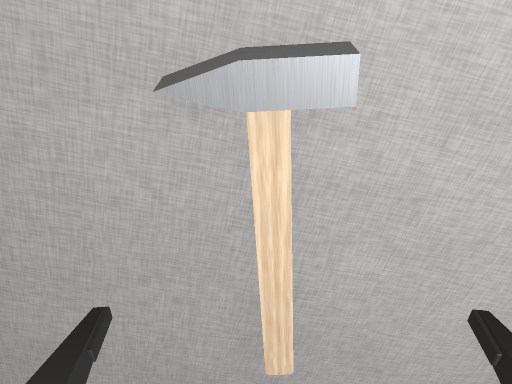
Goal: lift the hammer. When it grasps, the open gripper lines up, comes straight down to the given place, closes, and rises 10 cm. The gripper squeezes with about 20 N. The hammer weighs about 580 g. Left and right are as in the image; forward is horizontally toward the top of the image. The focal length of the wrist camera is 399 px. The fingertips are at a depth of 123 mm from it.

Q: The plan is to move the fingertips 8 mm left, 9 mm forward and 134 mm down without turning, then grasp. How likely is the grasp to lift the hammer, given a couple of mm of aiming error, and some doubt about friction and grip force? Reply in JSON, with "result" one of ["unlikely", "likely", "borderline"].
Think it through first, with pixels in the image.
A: Open fingertips: [167, 117] and [358, 119]
Their height above the table: 16 mm
Way in: clear.
The fingers overlap it by 5 mm from their tips.
Width at the pads: 24 mm
Once gripped, the pads press on it head-on.
Weight: about 580 g
Center of mass: [273, 109], 5 mm horizontally from the middle of where it's gripped
The pads can hold that.
Answer: {"result": "likely"}
